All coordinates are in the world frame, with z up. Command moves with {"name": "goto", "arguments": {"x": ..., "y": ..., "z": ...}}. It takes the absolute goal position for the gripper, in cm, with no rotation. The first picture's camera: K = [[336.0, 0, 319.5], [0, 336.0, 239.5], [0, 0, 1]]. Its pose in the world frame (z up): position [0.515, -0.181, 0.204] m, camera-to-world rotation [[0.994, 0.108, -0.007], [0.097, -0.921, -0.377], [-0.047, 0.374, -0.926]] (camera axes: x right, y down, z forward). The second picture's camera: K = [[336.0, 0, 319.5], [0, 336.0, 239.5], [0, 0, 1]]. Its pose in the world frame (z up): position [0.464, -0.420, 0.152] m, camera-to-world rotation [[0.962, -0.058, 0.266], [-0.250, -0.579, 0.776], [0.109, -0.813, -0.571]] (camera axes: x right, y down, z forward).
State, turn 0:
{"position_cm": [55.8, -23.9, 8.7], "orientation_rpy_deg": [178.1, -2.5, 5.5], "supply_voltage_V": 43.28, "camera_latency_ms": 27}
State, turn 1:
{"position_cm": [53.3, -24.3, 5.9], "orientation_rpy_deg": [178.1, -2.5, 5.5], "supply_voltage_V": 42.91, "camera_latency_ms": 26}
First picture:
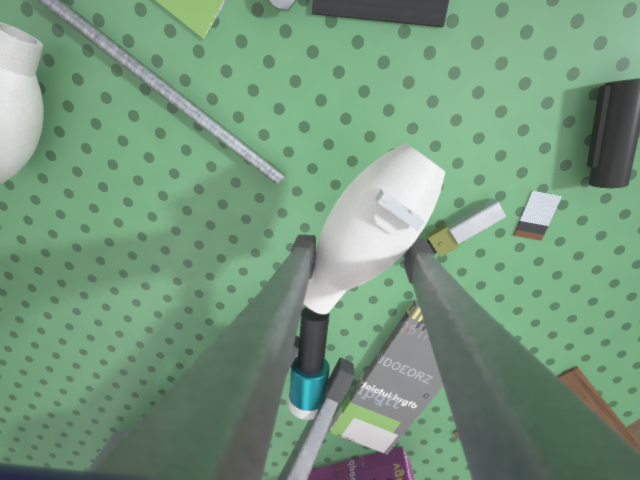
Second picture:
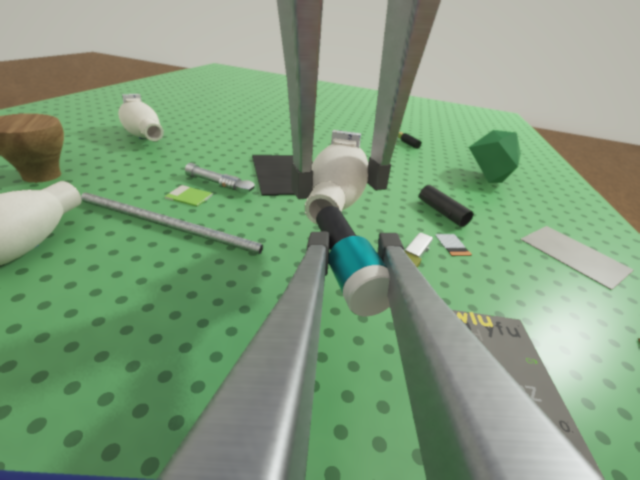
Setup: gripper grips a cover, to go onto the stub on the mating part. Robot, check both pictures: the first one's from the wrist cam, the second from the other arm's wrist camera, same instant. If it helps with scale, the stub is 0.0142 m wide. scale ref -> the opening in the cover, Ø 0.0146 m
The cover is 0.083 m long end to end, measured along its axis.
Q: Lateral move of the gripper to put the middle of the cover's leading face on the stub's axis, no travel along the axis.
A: {"name": "goto", "arguments": {"x": 53.5, "y": -24.3, "z": 5.9}}

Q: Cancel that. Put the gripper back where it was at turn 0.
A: {"name": "goto", "arguments": {"x": 55.8, "y": -23.9, "z": 8.7}}
